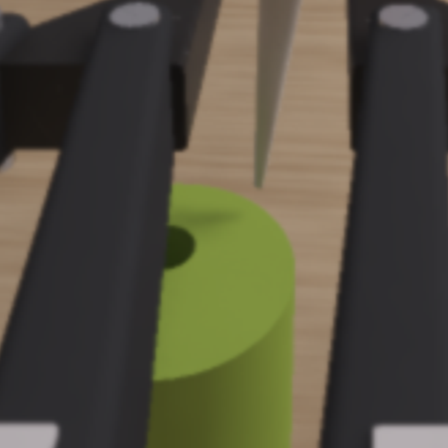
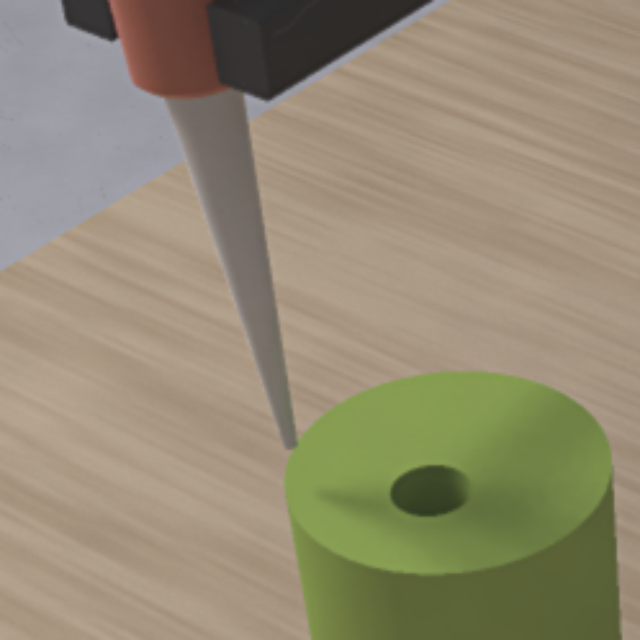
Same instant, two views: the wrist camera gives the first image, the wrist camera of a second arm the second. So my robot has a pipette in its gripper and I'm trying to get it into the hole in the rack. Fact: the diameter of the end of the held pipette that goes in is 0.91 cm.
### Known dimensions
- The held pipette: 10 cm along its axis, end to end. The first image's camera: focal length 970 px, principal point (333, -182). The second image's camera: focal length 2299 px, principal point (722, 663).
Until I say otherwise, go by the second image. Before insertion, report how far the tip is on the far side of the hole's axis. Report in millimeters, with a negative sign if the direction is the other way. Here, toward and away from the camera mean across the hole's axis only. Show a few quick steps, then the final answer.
The second image: tip at (290, 445), hole at (431, 490)
The first image: tip at (258, 185), hole at (164, 247)
Let g be the gap along the axis, d the offset away from the second image's camera, and s the offset to the right in the second image
s ≈ -16.5 mm
In the second image it looks 7.6 mm out along the axis: 0.78 g + 0.62 d + 0.02 s = 7.6
In the first image it looks 8.3 mm out along the axis: 0.75 g - 0.55 d - 0.37 s = 8.3
Solving: g = 6.4 mm, d = 4.7 mm
Answer: 4.7
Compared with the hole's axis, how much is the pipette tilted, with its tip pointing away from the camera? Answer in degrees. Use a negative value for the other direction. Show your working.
If it were straight, the pipette would be seen about 53° from end-on
It's seen about 57° from end-on
Its back end leans 57 - 53 = 4° further from the camera, so its tip points nearer to the camera
Answer: -4
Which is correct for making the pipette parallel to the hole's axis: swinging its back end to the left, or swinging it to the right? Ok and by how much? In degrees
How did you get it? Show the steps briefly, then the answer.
Tip at (290, 445)
50 mm back along its center line: (199, 76)
If it were straight, that would be at (228, 85)
The difference has a component of 28.0 px to the left
At about 9.17 px/mm, that's 28.0 / 9.17 = 3.1 mm
Its back end leans asin(3.1 / 50) = 4° that way, so its tip points to the right
Answer: Right, 4°
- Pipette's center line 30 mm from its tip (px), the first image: (276, 34)
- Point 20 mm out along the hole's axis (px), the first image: (161, 146)
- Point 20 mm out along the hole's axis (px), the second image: (415, 361)
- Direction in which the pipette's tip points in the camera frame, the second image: [0.08, 0.76, 0.64]
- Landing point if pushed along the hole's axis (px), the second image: (297, 485)
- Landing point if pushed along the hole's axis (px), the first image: (258, 215)
